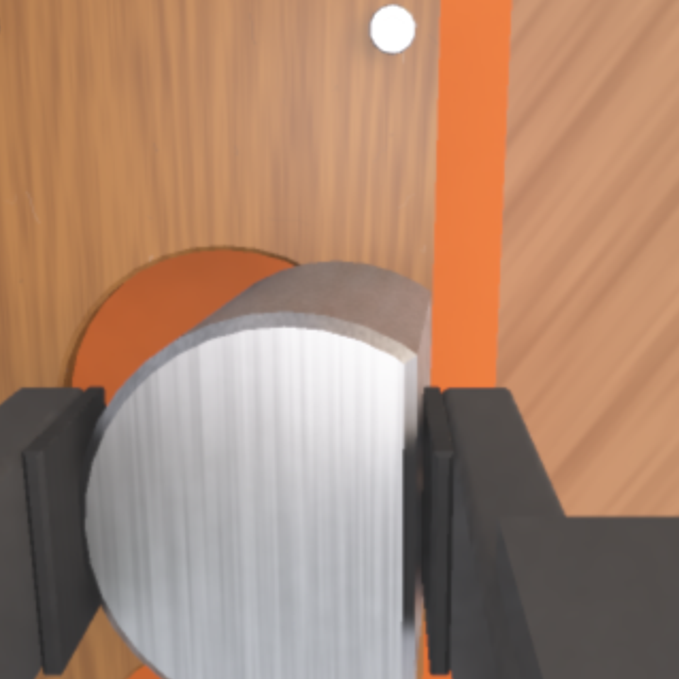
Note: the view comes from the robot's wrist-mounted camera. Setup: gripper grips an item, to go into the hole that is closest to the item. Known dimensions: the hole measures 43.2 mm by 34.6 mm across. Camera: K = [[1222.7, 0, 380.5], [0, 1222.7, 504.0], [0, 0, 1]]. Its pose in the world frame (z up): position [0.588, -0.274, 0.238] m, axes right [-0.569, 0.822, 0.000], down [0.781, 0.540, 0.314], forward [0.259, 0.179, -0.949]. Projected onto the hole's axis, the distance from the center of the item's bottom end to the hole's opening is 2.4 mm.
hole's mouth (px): (229, 421)
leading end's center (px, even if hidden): (339, 420)

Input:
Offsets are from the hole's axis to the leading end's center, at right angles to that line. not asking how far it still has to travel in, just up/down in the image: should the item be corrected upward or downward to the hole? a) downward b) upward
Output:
a

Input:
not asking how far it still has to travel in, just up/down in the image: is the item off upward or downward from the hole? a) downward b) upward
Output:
b

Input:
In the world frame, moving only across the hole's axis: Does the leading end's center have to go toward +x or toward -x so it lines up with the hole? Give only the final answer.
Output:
+x

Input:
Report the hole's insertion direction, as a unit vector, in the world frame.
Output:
[0.00, 0.00, -1.00]

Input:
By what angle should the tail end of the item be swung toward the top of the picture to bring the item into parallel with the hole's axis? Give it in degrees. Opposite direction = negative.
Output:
-1.3

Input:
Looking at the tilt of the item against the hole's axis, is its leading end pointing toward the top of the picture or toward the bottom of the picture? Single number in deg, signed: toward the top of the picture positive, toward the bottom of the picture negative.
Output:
-1.3

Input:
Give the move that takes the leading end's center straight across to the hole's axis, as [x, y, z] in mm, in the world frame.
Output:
[8.7, -11.3, 0.0]

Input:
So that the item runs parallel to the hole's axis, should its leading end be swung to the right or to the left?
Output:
left

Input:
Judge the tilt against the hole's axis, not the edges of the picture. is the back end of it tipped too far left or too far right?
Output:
left

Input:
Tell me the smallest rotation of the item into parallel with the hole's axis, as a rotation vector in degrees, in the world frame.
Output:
[-4, -1, 0]
